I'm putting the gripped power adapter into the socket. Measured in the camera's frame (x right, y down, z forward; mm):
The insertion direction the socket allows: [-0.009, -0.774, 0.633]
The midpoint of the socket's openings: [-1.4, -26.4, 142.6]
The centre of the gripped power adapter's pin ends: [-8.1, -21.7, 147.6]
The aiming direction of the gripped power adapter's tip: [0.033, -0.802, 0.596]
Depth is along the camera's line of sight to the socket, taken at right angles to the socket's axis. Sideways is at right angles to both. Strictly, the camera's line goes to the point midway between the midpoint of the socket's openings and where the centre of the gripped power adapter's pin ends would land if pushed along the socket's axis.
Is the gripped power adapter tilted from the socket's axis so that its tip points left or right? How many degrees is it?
right, 2°
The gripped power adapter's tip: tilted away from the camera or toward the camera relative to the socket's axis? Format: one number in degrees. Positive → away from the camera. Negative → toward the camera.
-3
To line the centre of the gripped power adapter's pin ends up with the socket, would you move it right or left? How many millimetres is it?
right, 6.5 mm
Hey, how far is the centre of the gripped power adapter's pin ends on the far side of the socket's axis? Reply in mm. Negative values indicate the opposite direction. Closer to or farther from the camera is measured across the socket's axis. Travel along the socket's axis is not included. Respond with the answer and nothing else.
7.1
